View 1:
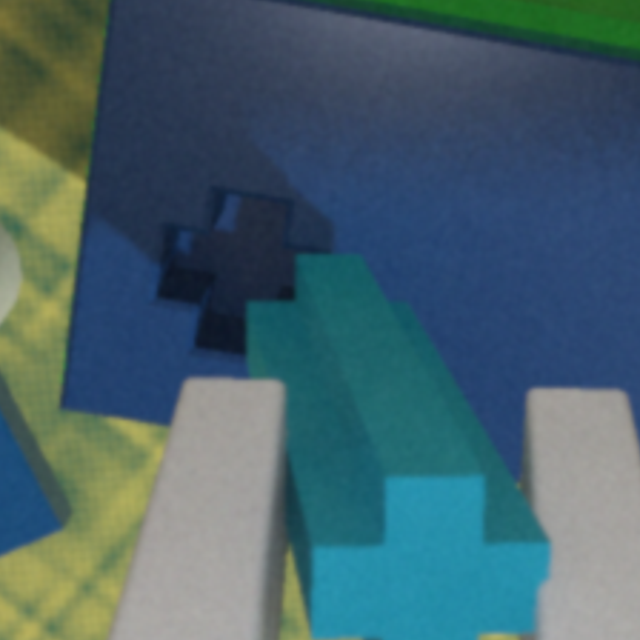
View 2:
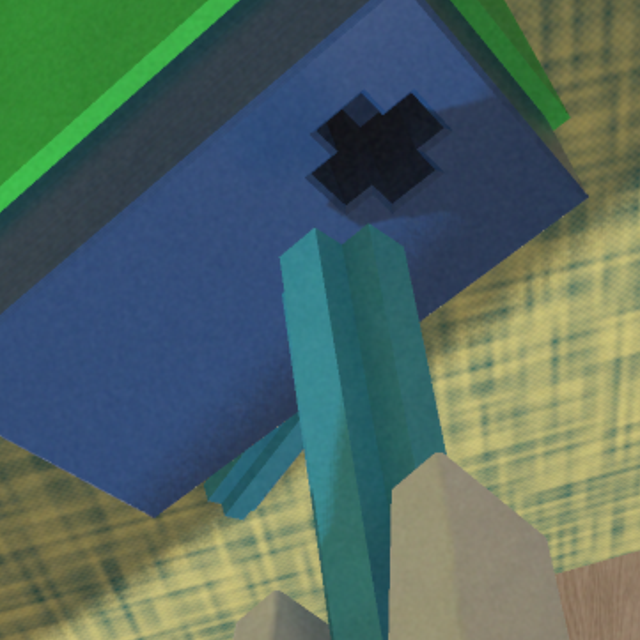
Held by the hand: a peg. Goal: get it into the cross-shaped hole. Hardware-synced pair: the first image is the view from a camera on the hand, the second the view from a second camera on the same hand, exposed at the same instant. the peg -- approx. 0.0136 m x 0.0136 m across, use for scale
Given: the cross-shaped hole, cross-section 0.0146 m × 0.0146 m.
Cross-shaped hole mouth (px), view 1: [239, 278]
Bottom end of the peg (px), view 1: [327, 332]
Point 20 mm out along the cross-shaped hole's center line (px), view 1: [217, 325]
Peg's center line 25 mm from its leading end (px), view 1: [360, 414]
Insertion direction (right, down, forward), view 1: [-0.03, -0.28, 0.96]
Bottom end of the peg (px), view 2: [342, 270]
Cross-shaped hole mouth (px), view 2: [378, 154]
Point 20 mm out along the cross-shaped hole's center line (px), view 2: [427, 269]
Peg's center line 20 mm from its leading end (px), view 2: [367, 413]
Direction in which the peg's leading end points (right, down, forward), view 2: [-0.17, -0.85, 0.50]
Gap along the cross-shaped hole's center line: 12.7 mm
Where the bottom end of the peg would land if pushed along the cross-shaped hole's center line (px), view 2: [315, 197]
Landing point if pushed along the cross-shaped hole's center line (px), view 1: [333, 302]
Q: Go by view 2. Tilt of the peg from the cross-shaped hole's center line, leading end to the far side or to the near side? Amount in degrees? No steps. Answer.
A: 3° to the near side
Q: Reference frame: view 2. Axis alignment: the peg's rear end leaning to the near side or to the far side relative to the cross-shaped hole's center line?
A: Far side
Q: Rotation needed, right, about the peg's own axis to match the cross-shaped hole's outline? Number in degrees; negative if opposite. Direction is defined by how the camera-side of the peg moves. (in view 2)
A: 8
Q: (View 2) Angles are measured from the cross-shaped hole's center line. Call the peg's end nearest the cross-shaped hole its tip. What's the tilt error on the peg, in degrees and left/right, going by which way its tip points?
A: 8° right
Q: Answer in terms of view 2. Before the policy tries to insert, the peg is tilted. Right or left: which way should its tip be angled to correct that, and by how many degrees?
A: Left, 8 degrees
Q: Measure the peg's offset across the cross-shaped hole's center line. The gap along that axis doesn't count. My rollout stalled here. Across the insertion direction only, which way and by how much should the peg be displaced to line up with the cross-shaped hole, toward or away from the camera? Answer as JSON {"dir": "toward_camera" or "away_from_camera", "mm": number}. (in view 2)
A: {"dir": "toward_camera", "mm": 2.4}
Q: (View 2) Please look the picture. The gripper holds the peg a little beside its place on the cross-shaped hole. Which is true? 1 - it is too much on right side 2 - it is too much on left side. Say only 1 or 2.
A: 2
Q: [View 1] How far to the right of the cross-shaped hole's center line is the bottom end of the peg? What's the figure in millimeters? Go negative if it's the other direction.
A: 8.5
